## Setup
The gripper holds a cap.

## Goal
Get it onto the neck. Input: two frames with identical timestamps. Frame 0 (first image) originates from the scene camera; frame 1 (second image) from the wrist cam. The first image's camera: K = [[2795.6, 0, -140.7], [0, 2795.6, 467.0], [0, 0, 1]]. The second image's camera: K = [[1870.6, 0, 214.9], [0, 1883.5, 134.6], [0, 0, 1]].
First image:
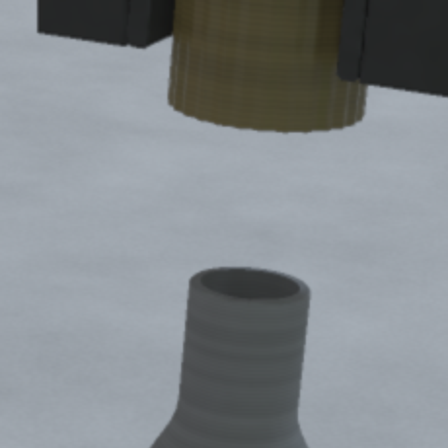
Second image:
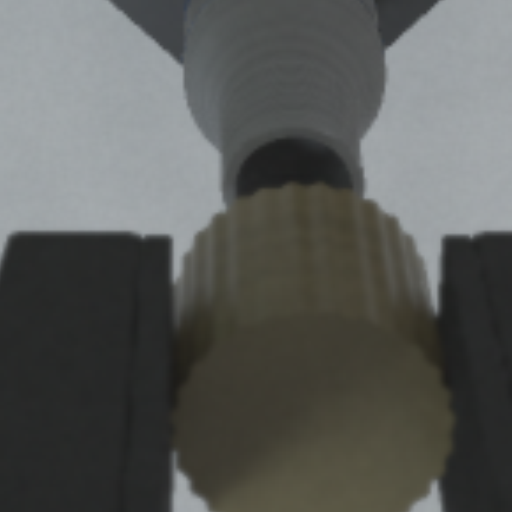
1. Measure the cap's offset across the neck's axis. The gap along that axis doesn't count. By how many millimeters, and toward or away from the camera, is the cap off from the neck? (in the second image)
0.8 mm toward the camera.
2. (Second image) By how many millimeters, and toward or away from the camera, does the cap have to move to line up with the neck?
0.8 mm away from the camera.
